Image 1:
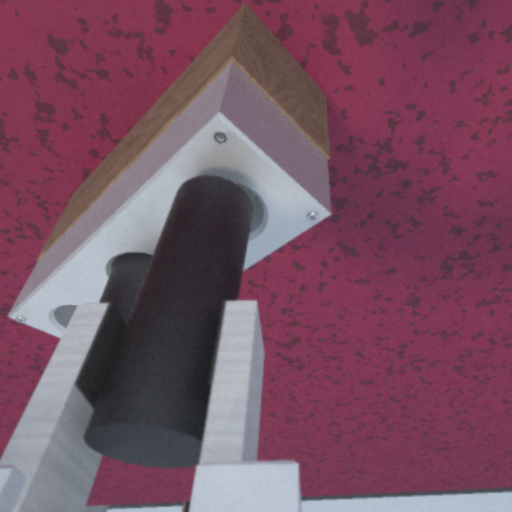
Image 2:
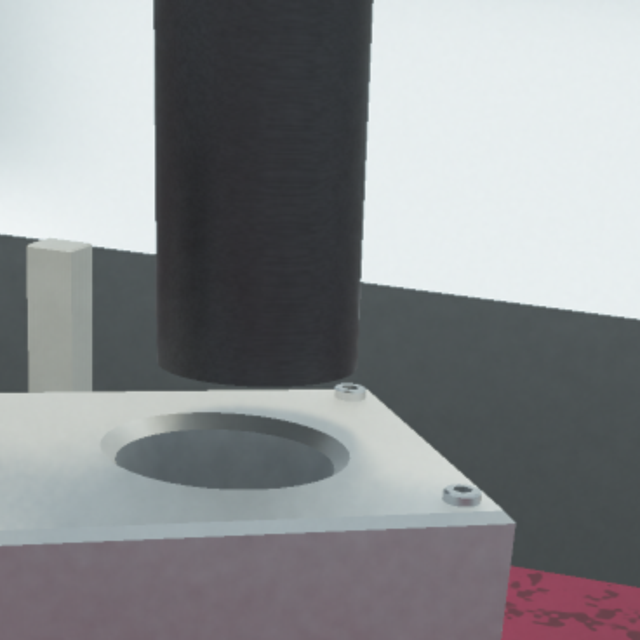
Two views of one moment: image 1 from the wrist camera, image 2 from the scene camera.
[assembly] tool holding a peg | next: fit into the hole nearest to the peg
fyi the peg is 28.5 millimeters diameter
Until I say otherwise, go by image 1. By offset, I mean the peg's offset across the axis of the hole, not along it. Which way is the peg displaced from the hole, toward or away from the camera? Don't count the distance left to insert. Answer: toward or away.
toward
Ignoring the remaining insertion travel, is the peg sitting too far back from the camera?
No.
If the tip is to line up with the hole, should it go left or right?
right
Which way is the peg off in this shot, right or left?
It's off to the left.
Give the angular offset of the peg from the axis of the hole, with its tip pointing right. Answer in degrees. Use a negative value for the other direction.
2
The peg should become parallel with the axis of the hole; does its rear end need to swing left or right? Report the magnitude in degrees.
right, 2 deg
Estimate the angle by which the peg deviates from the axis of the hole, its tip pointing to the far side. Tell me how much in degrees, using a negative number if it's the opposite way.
0
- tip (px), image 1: [214, 207]
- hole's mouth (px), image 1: [225, 214]
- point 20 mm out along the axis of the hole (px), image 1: [219, 249]
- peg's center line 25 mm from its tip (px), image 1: [201, 256]
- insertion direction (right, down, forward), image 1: [-0.01, -0.75, 0.66]
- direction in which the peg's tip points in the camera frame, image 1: [0.03, -0.75, 0.66]
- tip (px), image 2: [257, 362]
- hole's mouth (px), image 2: [226, 448]
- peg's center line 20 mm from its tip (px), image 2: [260, 218]
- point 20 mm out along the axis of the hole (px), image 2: [232, 304]
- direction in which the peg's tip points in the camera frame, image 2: [-0.05, 0.92, 0.39]
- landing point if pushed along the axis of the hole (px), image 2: [254, 426]
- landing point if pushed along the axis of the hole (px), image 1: [217, 191]
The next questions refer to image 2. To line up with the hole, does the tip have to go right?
no
